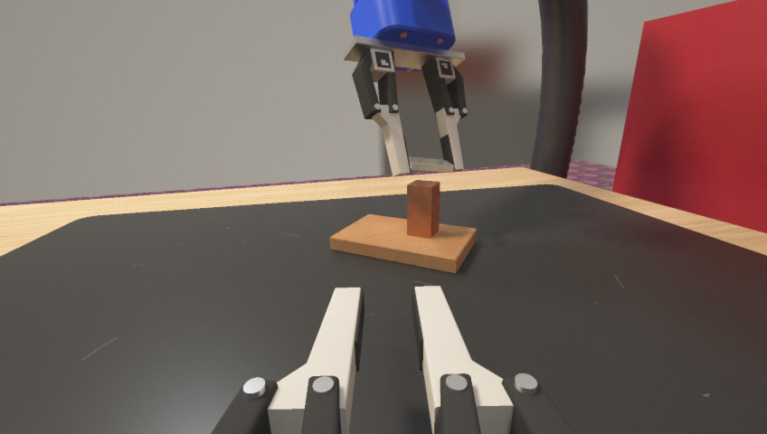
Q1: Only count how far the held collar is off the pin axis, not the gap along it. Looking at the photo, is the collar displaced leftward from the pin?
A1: No

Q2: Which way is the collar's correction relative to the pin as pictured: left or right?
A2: Left

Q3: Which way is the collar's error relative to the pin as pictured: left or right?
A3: Right

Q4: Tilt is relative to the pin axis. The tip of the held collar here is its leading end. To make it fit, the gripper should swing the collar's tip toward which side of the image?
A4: Right

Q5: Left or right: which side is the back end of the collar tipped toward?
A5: Right

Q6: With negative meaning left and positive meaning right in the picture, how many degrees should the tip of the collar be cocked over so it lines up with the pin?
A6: 6°
